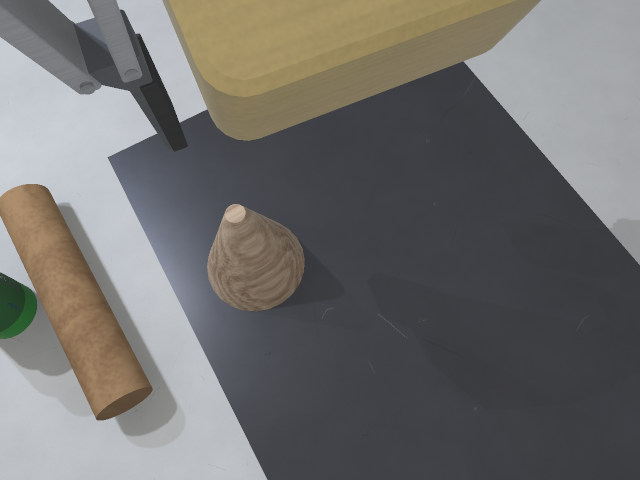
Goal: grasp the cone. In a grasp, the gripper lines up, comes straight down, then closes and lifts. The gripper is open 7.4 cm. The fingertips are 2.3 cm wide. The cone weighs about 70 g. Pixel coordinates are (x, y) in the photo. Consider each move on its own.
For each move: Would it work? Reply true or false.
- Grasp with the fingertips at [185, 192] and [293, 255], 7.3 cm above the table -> true
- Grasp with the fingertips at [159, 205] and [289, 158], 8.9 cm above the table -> false
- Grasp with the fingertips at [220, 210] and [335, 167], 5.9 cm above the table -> false
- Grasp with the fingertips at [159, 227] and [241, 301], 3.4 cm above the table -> false
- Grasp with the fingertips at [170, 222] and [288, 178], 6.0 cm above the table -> false
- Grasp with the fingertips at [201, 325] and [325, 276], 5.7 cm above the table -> false
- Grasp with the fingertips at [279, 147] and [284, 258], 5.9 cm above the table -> false
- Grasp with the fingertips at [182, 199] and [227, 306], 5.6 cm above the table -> false
